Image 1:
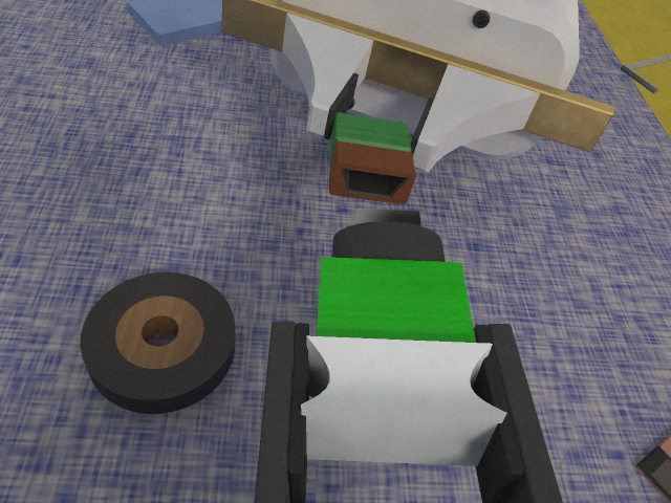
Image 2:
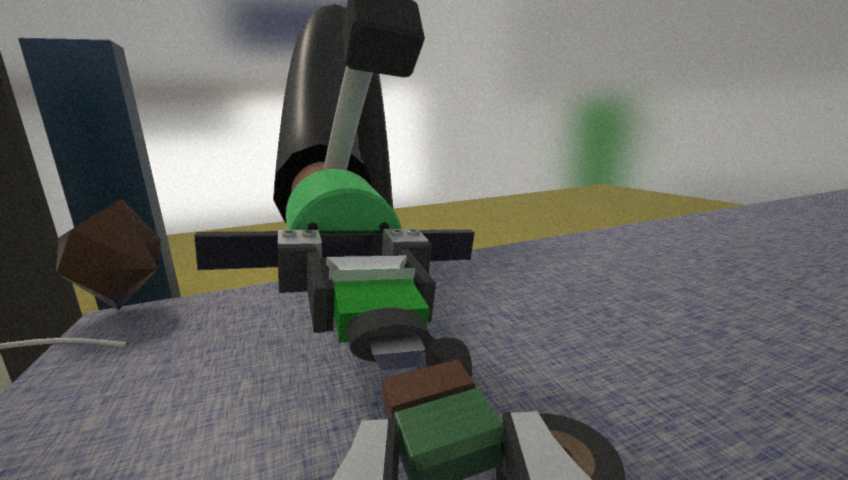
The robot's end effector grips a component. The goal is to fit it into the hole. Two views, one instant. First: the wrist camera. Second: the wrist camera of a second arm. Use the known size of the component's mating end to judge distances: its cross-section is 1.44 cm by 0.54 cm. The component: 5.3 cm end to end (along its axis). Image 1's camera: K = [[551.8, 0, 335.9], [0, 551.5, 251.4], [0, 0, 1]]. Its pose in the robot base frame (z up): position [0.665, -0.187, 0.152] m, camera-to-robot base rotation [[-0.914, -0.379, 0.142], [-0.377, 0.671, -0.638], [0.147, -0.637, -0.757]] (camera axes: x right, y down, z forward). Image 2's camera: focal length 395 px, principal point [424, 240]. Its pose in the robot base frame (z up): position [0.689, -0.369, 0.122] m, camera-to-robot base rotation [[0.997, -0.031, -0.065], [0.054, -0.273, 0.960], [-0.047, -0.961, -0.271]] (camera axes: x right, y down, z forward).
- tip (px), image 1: [386, 217]
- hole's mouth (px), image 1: [372, 184]
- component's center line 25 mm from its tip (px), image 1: [390, 302]
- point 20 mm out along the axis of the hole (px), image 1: [376, 242]
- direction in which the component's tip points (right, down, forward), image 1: [0.03, -0.70, 0.71]
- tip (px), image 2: [398, 360]
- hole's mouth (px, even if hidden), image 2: [422, 385]
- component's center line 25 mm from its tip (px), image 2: [380, 314]
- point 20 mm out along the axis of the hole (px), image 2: [400, 340]
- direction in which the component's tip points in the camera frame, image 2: [0.29, 0.33, -0.90]
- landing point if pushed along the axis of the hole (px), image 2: [411, 388]
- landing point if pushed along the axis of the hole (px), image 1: [383, 186]
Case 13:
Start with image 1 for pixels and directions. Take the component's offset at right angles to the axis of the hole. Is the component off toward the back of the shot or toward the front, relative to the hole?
Toward the back
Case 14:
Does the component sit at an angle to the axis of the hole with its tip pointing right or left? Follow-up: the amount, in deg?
right, 1.9 degrees
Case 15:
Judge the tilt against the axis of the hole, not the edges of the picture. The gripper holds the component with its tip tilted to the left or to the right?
The tip is tilted to the right.
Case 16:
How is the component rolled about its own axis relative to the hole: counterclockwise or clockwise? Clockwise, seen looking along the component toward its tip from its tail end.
counterclockwise
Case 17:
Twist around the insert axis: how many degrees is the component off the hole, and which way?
8.8°, counterclockwise
